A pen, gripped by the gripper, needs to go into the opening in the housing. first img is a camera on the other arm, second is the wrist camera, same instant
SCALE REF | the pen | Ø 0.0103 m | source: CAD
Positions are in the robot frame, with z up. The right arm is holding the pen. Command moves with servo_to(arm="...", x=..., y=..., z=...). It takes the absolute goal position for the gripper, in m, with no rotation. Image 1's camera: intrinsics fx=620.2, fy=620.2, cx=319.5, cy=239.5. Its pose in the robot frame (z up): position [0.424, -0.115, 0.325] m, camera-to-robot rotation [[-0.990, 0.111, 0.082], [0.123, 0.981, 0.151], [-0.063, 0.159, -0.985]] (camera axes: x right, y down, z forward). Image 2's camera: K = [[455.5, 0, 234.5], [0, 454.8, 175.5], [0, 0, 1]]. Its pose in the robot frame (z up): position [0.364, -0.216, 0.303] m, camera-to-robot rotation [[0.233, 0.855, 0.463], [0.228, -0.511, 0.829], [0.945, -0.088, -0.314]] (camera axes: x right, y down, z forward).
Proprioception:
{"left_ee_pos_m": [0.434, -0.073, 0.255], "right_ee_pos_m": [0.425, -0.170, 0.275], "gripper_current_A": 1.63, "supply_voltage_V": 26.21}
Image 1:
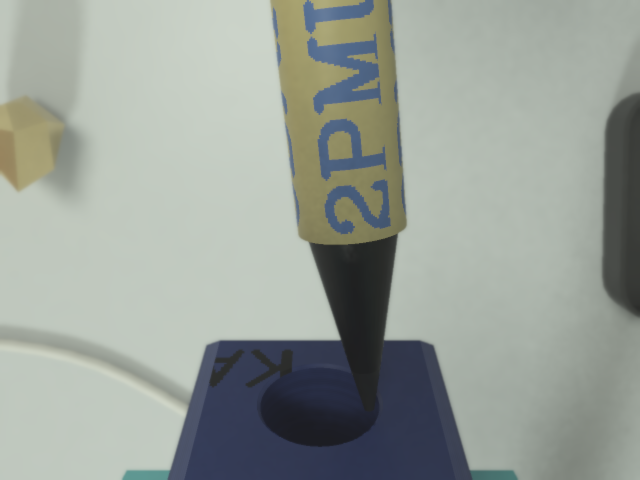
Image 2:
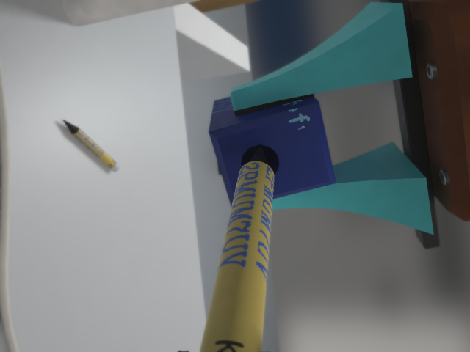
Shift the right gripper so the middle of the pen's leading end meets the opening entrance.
servo_to(arm="right", x=0.430, y=-0.171, z=0.274)
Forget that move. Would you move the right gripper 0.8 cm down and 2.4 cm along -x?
servo_to(arm="right", x=0.401, y=-0.170, z=0.267)
